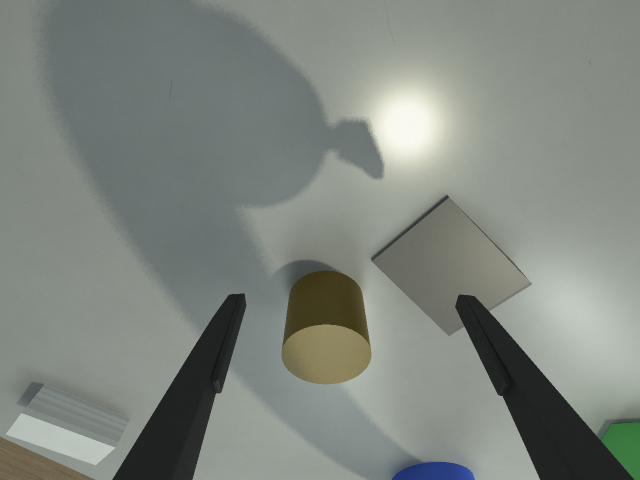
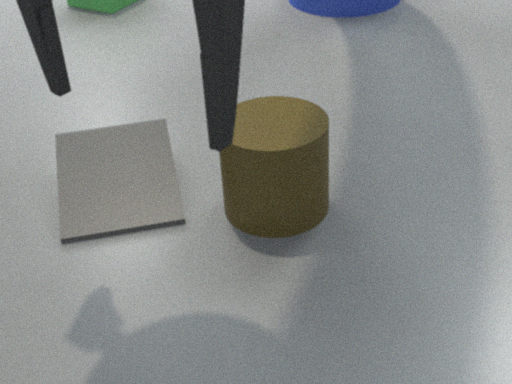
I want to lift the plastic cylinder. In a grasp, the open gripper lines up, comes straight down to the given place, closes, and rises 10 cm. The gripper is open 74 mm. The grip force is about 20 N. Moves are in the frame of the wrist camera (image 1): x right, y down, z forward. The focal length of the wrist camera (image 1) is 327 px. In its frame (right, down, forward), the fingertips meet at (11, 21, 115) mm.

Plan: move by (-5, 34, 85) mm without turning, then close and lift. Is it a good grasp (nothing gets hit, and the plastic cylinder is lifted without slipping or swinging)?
Yes
